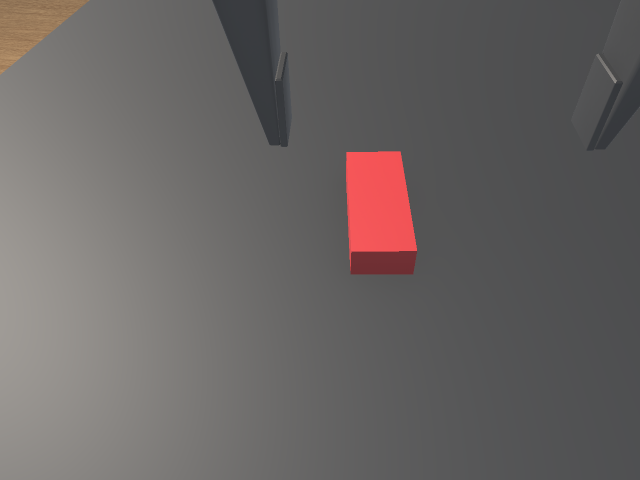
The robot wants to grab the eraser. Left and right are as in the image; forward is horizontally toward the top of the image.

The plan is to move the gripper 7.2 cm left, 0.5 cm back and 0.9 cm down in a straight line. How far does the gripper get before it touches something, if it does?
All the way
